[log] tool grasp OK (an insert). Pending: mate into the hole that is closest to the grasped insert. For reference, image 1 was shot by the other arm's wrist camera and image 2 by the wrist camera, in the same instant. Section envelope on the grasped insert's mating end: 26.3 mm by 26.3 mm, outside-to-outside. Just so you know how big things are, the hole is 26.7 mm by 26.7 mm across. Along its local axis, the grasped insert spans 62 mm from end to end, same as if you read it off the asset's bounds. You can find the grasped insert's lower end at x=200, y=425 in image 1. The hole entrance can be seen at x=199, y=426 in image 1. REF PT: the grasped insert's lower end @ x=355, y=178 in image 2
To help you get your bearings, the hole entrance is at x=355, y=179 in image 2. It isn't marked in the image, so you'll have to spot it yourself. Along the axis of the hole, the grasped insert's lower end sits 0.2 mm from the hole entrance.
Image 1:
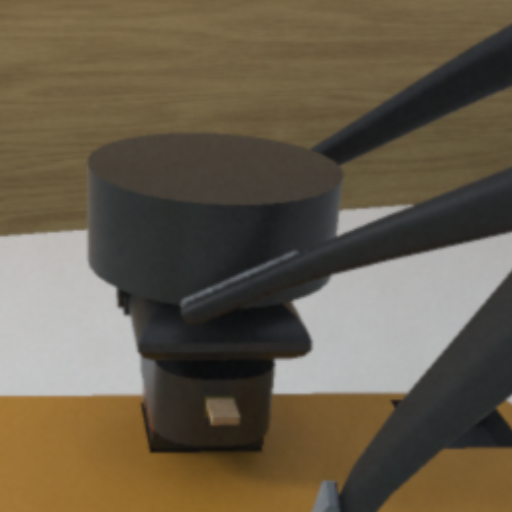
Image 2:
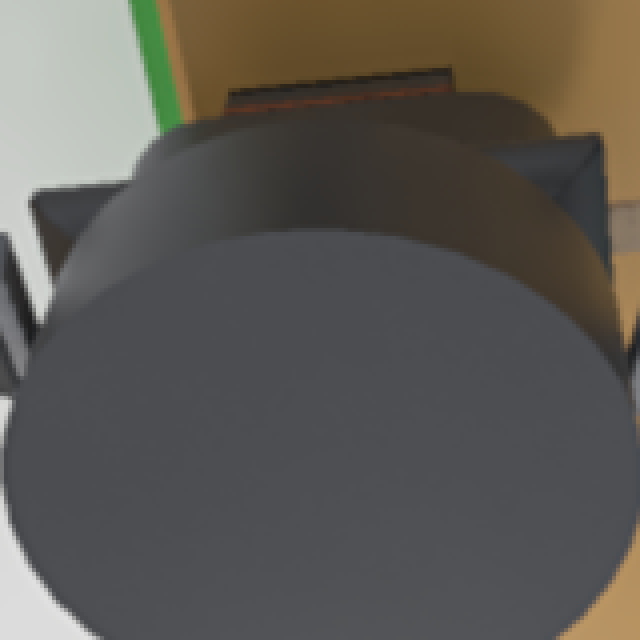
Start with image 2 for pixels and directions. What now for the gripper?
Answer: It's lined up and straight, so push it straight in.

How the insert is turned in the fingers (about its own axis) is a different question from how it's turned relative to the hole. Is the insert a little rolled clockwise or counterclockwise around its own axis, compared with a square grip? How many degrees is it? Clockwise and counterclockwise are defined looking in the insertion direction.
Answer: 9° counterclockwise

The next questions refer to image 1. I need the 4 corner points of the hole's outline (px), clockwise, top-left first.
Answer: x=140, y=402, x=245, y=401, x=263, y=451, x=149, y=453

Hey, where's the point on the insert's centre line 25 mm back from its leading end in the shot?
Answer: x=206, y=328

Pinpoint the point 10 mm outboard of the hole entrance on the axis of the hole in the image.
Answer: x=201, y=388

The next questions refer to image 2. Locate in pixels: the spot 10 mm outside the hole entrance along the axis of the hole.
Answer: x=352, y=218

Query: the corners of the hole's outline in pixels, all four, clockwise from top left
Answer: x=226, y=90, x=452, y=66, x=475, y=262, x=266, y=283

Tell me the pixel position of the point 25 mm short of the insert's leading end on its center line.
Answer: x=345, y=284

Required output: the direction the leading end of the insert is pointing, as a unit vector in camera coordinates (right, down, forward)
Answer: [-0.03, -0.55, 0.83]

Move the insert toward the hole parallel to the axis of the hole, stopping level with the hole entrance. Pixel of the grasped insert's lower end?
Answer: x=355, y=178

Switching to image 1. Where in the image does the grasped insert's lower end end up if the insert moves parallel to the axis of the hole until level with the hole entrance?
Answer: x=200, y=426
